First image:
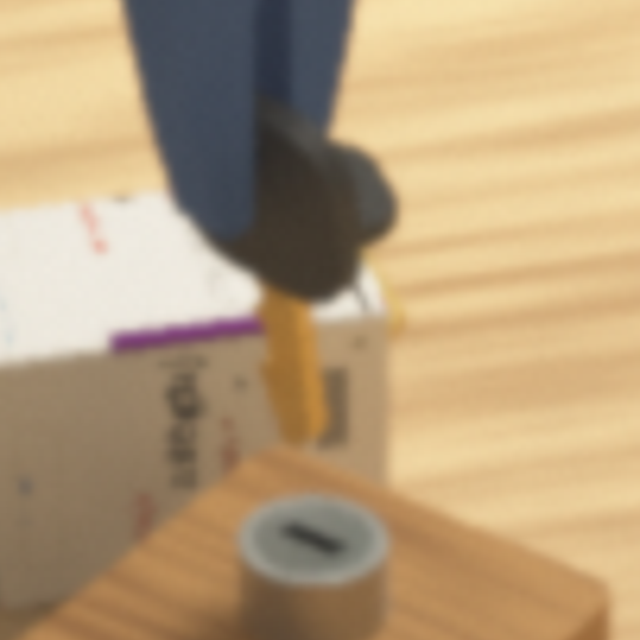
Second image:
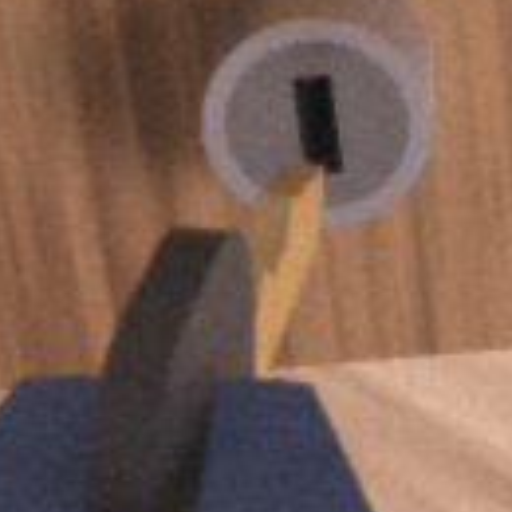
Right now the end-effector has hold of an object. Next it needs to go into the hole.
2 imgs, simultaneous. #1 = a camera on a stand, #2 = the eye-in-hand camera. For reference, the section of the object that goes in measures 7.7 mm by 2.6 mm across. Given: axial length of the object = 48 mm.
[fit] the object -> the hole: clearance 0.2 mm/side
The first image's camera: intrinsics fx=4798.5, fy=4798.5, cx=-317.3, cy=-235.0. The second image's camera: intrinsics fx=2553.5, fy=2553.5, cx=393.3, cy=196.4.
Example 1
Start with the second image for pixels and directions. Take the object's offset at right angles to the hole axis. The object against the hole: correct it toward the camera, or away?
away
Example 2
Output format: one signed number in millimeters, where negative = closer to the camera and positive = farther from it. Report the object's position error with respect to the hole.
-2
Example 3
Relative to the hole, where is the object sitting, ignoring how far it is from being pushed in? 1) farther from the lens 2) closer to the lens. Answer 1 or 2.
2
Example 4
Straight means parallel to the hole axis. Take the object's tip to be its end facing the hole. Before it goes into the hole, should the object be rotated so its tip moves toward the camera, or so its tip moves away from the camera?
It should be rotated so its tip moves away from the camera.
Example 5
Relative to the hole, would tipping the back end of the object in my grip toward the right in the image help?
Yes
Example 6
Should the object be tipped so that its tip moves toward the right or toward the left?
Its tip should move toward the left.
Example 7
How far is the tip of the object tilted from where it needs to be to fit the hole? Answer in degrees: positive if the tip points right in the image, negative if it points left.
+8°
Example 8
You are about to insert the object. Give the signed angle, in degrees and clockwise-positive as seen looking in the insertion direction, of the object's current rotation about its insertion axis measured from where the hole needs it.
+7°
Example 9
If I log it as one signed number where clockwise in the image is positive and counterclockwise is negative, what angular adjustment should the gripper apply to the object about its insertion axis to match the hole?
-7°
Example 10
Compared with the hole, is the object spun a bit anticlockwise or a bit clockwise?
clockwise
